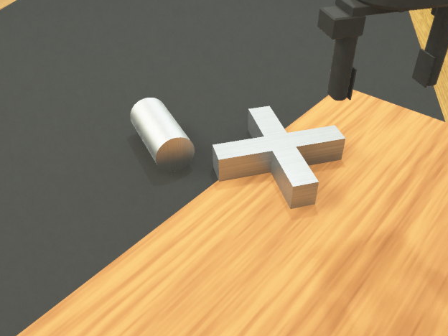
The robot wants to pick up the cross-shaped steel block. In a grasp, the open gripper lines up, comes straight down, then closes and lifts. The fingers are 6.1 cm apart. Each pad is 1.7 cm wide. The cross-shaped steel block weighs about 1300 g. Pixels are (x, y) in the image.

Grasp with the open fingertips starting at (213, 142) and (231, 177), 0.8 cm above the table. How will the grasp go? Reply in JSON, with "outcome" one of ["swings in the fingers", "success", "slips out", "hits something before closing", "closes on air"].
{"outcome": "swings in the fingers"}
